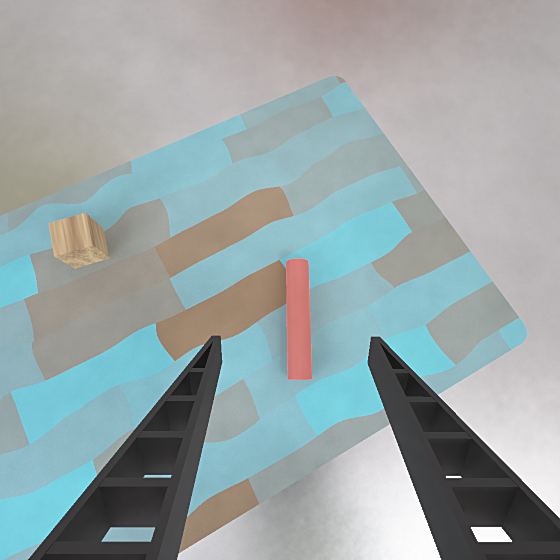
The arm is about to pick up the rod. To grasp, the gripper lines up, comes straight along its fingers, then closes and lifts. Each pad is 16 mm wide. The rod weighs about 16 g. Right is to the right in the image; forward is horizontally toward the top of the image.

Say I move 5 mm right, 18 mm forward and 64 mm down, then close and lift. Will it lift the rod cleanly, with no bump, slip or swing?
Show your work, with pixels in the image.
Open fingertips: (244, 331) and (350, 332)
Their height above the table: 11 mm
Way in: clear.
The fingers overlap it by 14 mm from their tips.
Width at the pads: 16 mm
Once gripped, the pads press on it head-on.
Weight: about 16 g
Center of mass: (298, 318)
The pads can hold that.
Answer: Yes.

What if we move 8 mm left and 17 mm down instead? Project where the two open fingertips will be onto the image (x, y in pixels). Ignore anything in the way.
(211, 352) and (346, 353)

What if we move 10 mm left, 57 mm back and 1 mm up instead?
(193, 478) and (357, 478)

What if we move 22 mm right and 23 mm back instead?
(265, 398) and (418, 399)

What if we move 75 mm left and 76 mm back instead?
(37, 528) and (207, 528)
